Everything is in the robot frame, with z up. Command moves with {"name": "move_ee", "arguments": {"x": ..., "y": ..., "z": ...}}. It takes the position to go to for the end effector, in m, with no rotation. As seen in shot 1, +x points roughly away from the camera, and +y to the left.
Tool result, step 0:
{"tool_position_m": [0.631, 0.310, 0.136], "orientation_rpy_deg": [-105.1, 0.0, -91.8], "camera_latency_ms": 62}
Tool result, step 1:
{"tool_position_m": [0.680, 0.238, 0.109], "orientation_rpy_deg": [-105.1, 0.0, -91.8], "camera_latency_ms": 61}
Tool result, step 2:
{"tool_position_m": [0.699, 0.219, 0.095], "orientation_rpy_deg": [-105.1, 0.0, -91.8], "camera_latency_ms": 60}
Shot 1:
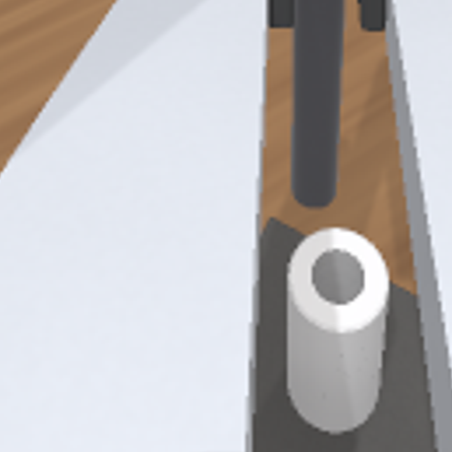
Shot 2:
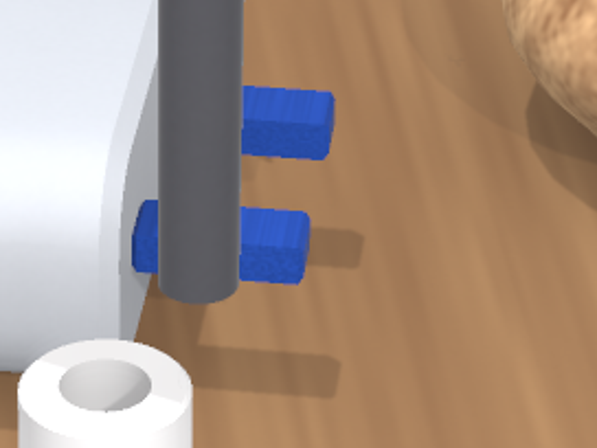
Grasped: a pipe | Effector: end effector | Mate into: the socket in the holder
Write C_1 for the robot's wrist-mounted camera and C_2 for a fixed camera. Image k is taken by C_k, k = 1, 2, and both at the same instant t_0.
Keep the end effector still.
{"name": "move_ee", "arguments": {"x": 0.699, "y": 0.219, "z": 0.095}}

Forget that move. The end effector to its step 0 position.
{"name": "move_ee", "arguments": {"x": 0.631, "y": 0.310, "z": 0.136}}
